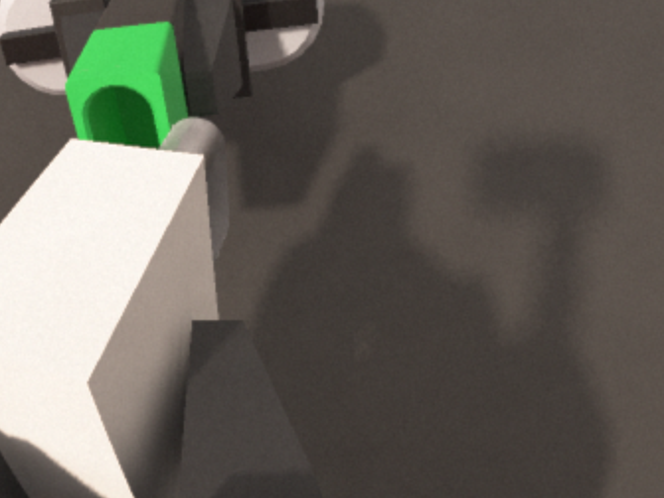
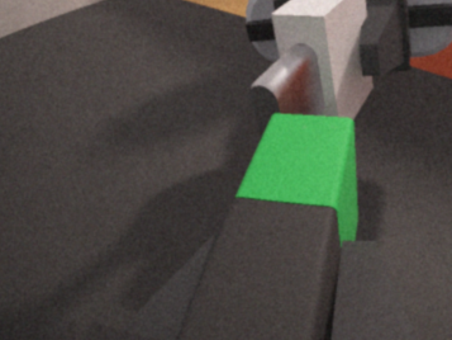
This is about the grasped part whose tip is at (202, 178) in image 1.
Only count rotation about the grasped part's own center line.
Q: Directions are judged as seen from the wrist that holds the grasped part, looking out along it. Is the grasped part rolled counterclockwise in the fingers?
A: yes
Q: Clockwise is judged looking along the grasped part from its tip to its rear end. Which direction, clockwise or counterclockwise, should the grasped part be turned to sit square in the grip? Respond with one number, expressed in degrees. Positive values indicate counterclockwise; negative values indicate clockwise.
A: +2.4
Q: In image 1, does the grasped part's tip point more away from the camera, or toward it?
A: away
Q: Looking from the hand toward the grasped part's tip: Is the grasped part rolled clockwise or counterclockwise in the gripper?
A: counterclockwise
